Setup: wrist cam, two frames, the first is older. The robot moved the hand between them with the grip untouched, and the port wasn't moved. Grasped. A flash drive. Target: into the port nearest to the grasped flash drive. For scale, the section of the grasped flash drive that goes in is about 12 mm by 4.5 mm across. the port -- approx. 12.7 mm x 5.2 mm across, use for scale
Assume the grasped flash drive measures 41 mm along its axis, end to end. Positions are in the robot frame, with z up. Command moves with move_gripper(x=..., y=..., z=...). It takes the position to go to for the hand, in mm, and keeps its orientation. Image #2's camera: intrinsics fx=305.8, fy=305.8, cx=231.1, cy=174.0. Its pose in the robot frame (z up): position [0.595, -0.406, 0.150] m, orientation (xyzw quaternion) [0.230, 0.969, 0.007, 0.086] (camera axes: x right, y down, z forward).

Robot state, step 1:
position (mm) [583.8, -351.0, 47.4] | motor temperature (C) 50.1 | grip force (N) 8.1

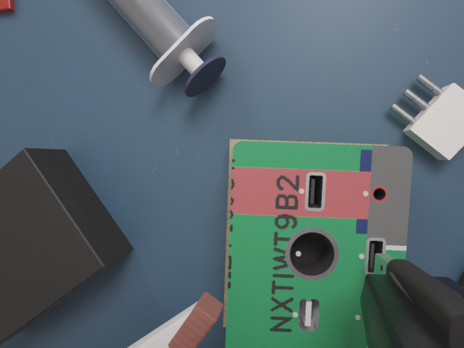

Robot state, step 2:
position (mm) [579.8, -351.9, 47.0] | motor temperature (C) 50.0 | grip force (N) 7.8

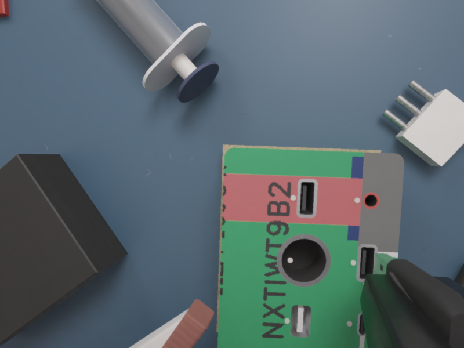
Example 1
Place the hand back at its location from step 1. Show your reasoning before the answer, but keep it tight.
Now at [579.8, -351.9, 47.0]
Move by [4.0, 0.9, 0.4]
x: 579.8 + 4.0 = 583.8
y: -351.9 + 0.9 = -351.0
z: 47.0 + 0.4 = 47.4
Answer: move_gripper(x=583.8, y=-351.0, z=47.4)
